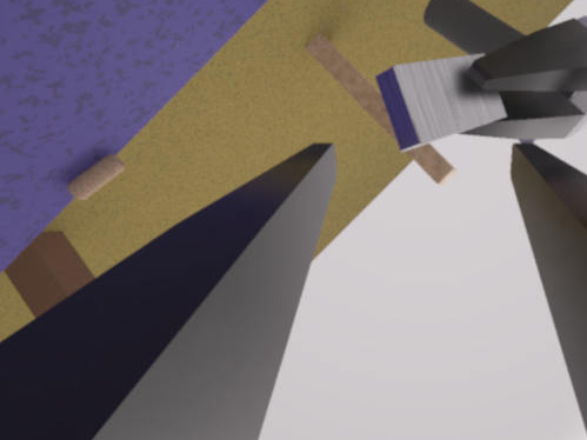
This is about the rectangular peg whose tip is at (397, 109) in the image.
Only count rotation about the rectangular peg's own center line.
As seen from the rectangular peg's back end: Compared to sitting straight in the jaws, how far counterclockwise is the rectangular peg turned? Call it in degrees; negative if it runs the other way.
+30
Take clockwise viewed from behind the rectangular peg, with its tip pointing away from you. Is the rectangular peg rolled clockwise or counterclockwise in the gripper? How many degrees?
30 degrees counterclockwise
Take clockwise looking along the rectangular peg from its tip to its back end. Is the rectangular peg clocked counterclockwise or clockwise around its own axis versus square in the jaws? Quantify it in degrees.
30 degrees clockwise
